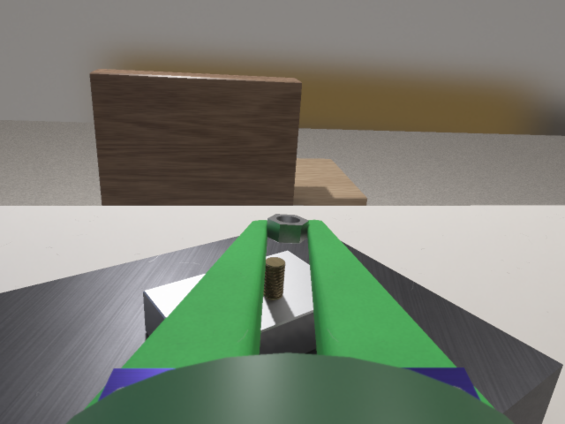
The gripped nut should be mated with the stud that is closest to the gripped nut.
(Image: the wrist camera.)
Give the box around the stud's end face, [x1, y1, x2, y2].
[264, 256, 285, 266]
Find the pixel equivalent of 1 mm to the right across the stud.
2.8
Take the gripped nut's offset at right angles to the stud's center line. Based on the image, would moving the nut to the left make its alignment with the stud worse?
No
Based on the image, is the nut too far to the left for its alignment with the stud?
No
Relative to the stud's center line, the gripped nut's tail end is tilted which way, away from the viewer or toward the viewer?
Away
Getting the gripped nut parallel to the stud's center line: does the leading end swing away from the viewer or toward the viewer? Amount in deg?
Away, 7°
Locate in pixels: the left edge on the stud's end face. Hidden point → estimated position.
(264, 260)
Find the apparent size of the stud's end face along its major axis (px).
21 px
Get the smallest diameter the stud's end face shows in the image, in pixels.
10 px
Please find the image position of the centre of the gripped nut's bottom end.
(286, 237)
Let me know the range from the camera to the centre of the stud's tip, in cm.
16.7 cm
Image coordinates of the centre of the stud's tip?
(274, 261)
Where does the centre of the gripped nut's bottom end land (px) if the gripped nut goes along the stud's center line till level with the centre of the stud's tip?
(284, 262)
